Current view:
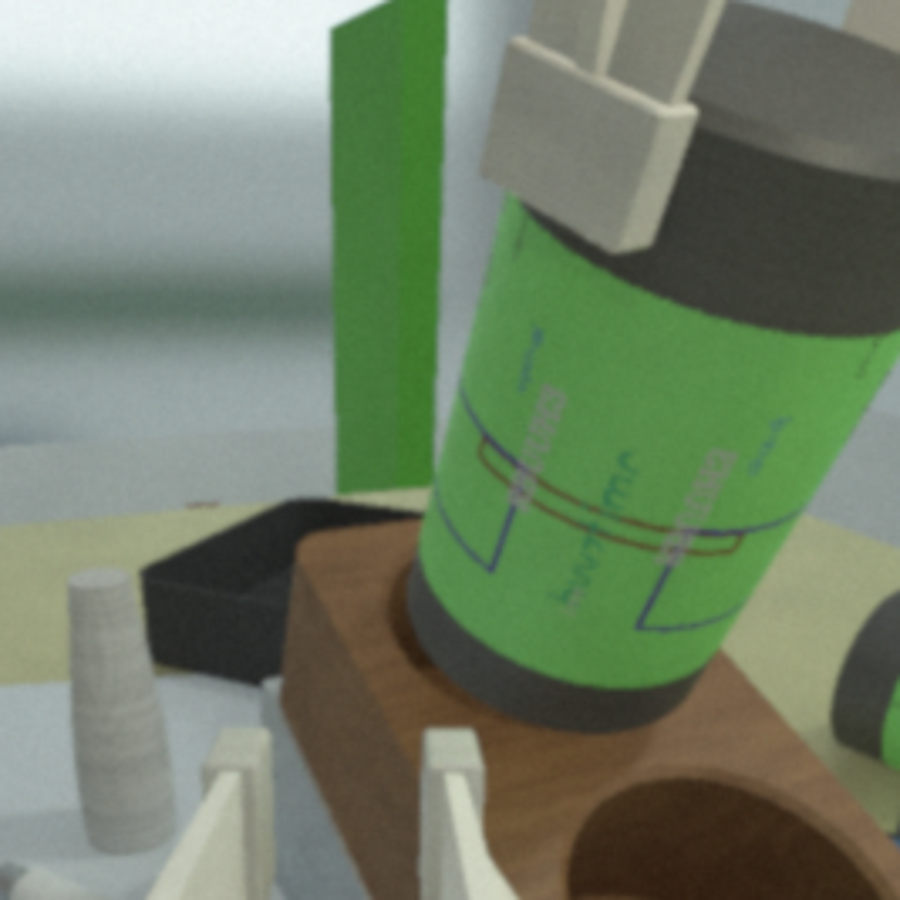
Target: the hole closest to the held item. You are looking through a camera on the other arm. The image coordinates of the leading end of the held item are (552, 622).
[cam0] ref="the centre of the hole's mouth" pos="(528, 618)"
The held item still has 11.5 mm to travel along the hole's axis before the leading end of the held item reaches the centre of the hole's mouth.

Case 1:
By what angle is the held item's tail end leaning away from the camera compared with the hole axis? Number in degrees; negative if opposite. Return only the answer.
-2
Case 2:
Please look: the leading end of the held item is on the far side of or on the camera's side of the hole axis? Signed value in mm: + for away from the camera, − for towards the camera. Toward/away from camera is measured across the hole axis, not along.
-12.6
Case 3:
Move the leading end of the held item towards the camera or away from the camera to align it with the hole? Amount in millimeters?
12.6 mm away
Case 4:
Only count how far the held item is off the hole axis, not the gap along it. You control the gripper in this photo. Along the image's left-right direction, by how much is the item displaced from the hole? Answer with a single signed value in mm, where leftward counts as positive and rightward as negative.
-5.5 mm
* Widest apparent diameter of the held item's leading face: 284 px
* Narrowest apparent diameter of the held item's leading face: 185 px
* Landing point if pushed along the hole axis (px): (537, 659)
